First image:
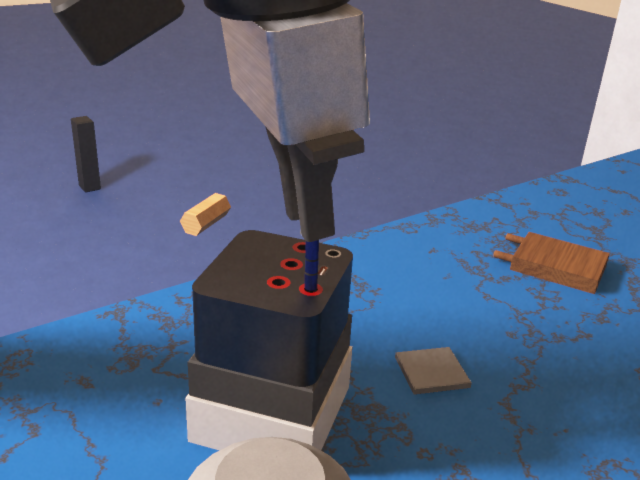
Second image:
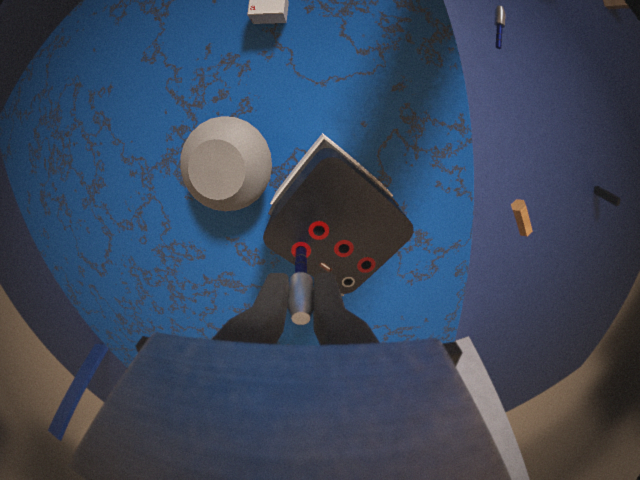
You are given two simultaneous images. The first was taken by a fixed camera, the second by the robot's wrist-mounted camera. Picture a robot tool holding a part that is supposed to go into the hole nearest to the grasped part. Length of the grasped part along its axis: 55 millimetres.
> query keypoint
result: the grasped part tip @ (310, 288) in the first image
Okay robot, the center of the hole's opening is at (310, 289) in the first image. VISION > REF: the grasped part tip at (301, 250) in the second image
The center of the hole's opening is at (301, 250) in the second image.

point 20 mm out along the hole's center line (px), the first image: (312, 253)
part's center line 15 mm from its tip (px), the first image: (311, 261)
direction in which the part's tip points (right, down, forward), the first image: [-0.04, 0.89, 0.46]
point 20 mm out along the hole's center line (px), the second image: (299, 270)
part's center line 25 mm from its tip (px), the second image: (300, 275)
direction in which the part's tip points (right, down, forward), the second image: [-0.04, -0.50, 0.87]
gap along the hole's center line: 0.2 mm
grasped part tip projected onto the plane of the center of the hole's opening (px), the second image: (301, 250)
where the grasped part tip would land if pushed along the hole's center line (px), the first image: (310, 289)
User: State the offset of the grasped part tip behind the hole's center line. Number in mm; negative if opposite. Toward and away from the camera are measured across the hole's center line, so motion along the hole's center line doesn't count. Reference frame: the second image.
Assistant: -0.1
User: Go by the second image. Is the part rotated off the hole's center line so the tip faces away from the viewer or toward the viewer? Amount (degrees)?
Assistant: 0 degrees
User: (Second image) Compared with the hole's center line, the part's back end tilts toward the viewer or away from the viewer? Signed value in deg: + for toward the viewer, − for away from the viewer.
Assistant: 0
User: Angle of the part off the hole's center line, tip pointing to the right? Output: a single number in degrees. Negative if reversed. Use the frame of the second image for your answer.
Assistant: -2
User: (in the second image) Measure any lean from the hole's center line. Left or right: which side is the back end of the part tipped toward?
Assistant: Right
